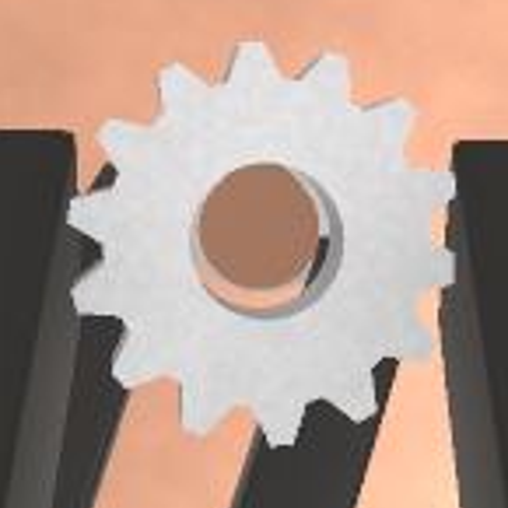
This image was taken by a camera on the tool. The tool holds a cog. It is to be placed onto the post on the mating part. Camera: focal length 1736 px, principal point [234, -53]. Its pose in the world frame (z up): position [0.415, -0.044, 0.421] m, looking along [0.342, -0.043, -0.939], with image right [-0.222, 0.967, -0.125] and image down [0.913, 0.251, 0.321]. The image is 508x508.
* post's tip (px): [259, 228]
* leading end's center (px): [257, 234]
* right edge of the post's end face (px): [319, 228]
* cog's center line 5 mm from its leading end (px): [263, 238]
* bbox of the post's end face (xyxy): [198, 167, 319, 289]
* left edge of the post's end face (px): [198, 228]
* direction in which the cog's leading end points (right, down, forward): [-0.07, 0.11, 0.99]
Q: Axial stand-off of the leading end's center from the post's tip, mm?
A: Hard to tell when looking along the axis: probably 0 to 11 mm. A side view would settle it.
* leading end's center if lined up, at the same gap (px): [258, 235]
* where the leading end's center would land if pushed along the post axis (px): [257, 226]
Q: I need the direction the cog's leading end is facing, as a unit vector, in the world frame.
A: [0.45, -0.08, -0.89]
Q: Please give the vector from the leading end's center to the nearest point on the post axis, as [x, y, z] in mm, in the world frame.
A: [0.1, 0.1, 0.0]
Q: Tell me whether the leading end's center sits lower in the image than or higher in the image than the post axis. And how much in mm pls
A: 0.1 mm higher
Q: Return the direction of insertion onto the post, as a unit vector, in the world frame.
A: [0.43, 0.00, -0.90]
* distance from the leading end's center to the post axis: 0.1 mm
